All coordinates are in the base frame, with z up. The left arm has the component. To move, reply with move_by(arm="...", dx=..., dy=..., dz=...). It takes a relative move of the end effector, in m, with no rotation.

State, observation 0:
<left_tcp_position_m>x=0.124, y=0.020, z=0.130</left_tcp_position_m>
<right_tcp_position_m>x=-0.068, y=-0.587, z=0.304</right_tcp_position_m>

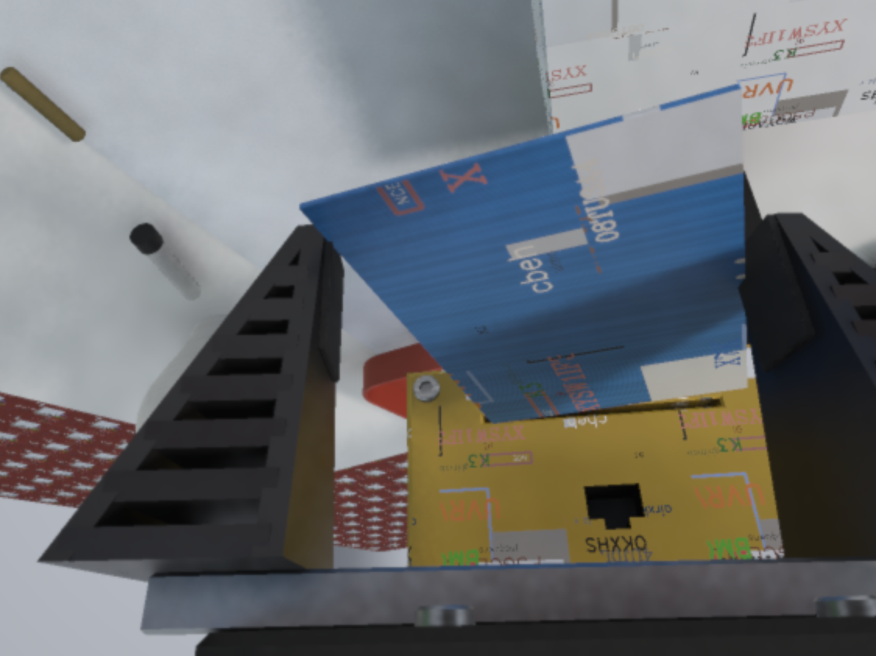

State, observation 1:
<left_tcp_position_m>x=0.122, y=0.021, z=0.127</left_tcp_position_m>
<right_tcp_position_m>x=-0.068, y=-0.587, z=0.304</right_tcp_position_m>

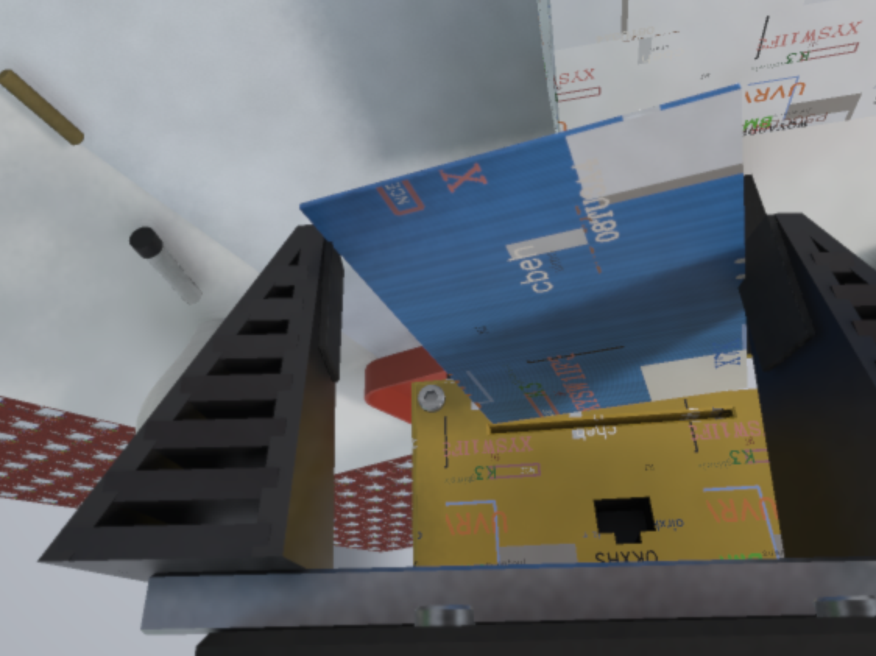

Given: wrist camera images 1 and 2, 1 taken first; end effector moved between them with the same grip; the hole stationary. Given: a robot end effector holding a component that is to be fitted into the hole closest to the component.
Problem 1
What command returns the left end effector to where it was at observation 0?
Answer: move_by(arm="left", dx=0.002, dy=-0.001, dz=0.003)
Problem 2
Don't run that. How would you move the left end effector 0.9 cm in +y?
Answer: move_by(arm="left", dx=0.000, dy=0.009, dz=0.000)
